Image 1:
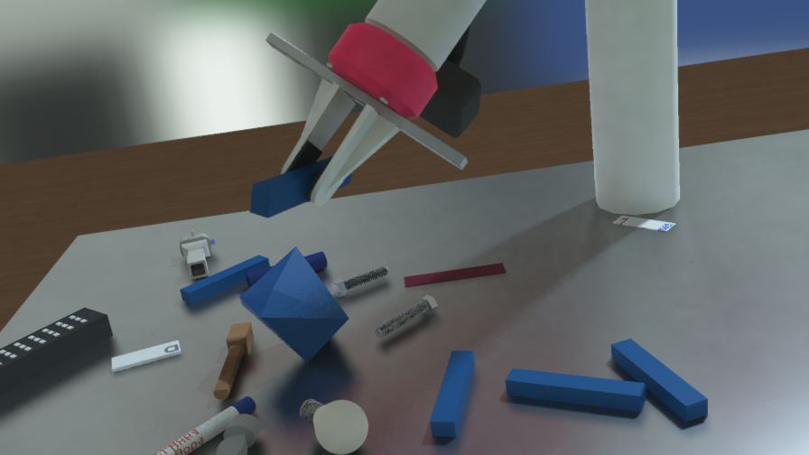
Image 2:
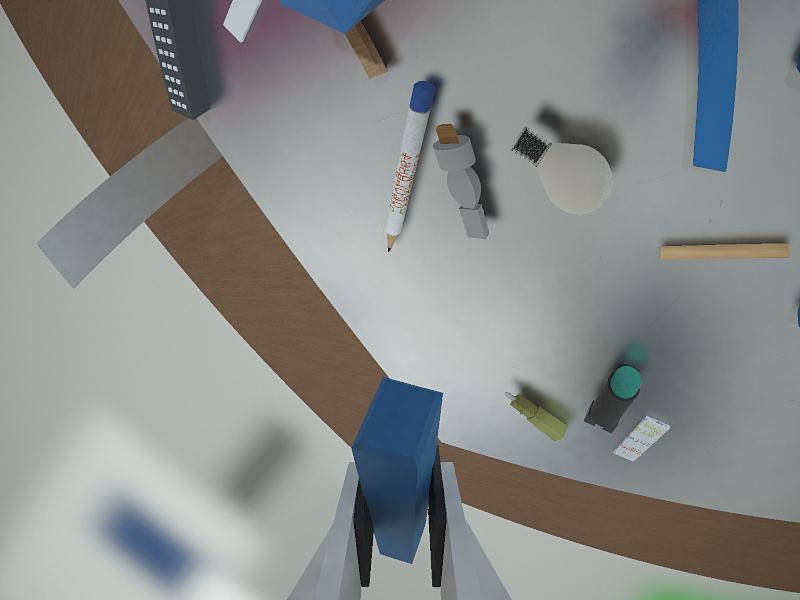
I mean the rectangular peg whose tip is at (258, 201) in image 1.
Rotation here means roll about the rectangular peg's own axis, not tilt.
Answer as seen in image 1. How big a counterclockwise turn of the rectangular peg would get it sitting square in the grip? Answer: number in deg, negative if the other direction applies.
-18.1

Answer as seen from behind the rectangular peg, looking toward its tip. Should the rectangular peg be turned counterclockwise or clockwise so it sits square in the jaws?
Counterclockwise

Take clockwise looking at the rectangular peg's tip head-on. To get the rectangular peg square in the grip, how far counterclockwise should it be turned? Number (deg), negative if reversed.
-18.1

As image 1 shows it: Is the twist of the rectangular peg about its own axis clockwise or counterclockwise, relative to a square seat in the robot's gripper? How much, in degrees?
Counterclockwise, 18.1°
